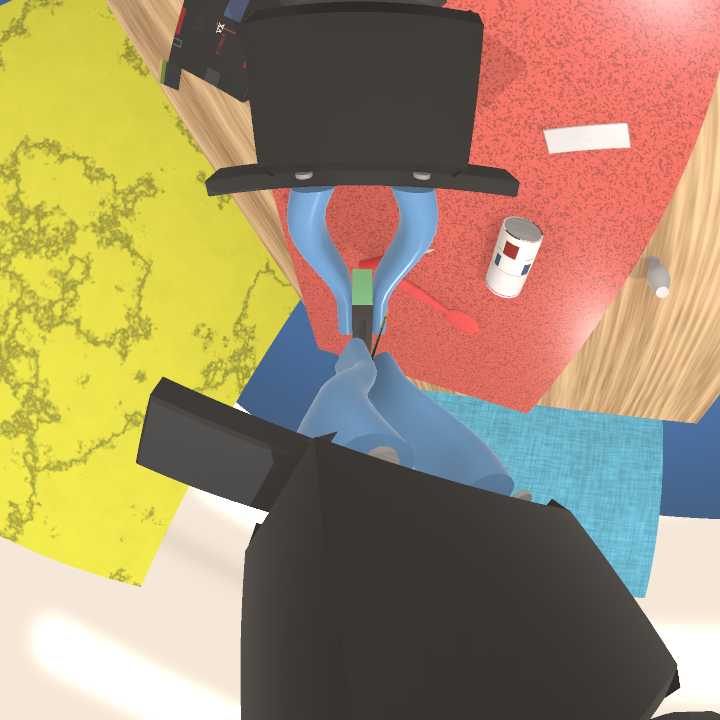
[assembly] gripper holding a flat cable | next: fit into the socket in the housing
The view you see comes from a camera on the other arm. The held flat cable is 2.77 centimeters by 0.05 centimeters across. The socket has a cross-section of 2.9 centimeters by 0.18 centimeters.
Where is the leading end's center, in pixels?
(378, 334)
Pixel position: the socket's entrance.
(362, 342)
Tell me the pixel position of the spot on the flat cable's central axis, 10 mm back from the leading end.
(372, 354)
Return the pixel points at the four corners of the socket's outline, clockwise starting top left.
(359, 320), (364, 320), (364, 360), (359, 360)
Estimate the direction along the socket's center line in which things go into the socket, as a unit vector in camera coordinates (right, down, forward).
[0.00, -0.87, 0.50]
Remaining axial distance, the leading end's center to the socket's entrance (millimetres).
3 mm
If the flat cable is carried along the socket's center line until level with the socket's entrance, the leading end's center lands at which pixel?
(378, 328)
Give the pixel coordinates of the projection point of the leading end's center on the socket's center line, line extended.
(362, 348)
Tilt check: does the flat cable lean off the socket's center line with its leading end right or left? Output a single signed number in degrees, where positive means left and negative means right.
-14
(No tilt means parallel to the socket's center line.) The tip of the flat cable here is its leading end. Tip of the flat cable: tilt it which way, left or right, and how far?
14° to the left
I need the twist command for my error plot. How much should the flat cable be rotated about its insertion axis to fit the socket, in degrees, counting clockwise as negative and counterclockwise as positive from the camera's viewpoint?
11°
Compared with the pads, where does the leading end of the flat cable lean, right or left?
right
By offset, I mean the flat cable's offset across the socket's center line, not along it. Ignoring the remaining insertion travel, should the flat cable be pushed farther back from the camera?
Yes.
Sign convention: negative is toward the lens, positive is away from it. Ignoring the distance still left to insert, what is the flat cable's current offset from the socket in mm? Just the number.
-10
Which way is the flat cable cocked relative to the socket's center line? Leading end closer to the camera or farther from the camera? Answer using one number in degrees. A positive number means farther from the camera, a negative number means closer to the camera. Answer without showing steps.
+11
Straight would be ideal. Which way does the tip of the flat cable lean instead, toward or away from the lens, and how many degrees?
Away from the lens, 11°
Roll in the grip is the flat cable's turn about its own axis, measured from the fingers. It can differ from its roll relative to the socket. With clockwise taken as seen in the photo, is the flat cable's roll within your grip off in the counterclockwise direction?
Yes
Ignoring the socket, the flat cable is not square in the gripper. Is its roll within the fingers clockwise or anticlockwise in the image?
Anticlockwise
